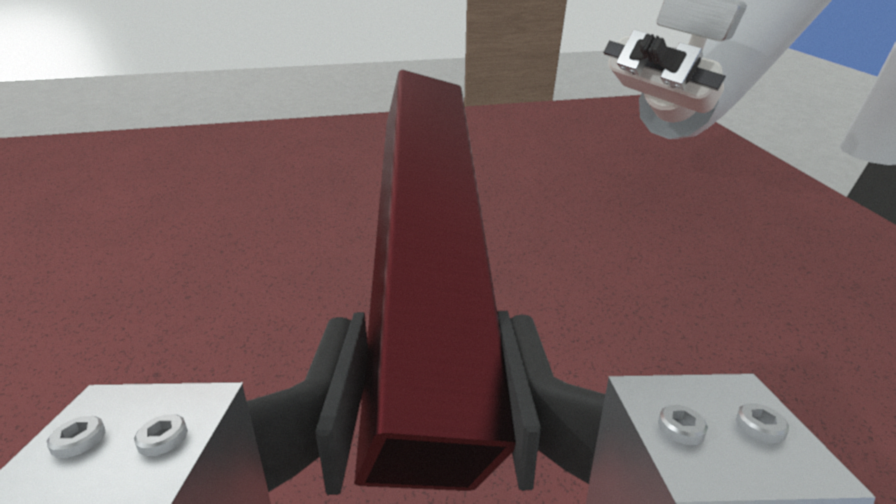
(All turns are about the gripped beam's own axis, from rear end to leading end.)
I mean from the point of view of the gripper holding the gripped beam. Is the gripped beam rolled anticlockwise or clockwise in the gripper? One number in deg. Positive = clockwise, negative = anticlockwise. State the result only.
16
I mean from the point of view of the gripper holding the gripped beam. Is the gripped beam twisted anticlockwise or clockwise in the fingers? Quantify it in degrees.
clockwise, 16 degrees
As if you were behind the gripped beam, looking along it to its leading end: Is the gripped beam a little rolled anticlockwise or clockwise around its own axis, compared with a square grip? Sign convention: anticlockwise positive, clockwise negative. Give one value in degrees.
-16
